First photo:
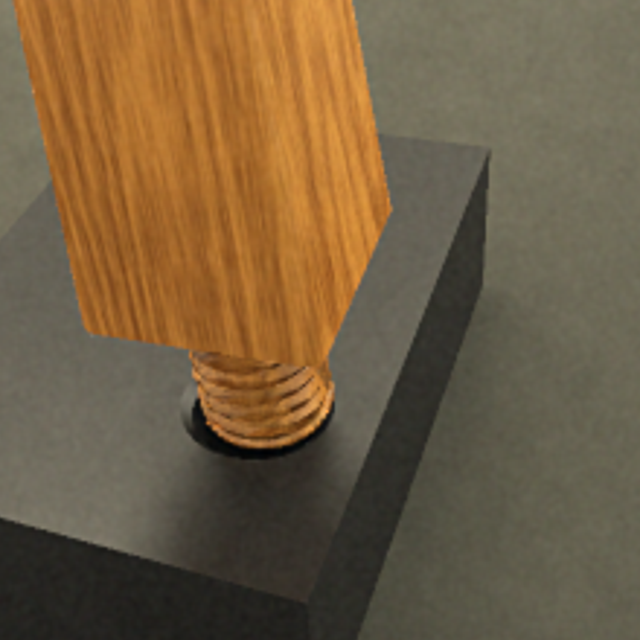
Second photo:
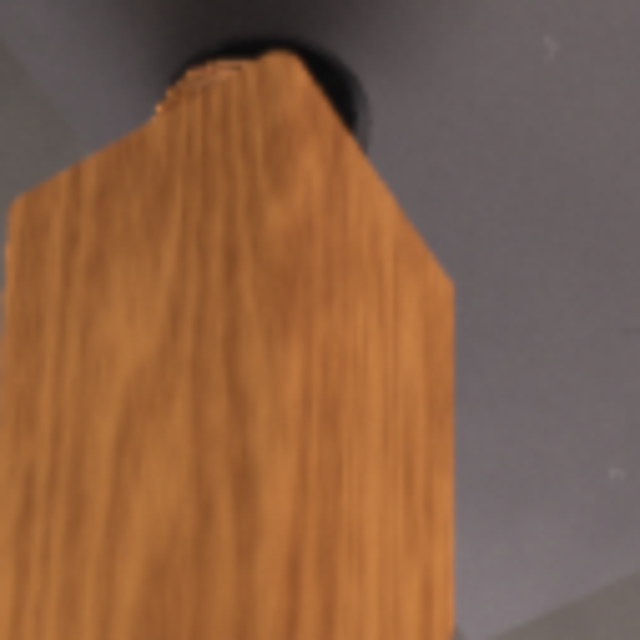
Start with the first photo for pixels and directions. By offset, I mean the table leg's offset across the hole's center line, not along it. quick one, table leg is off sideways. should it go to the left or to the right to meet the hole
to the left

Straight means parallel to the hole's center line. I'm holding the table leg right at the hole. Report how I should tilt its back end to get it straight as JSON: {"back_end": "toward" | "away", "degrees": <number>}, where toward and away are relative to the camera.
{"back_end": "away", "degrees": 2}

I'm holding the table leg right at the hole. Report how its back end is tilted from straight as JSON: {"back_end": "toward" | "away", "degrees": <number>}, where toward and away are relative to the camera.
{"back_end": "toward", "degrees": 2}

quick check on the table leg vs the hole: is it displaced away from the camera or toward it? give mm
toward the camera, 2.1 mm

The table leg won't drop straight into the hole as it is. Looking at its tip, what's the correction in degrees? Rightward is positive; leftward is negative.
-4°
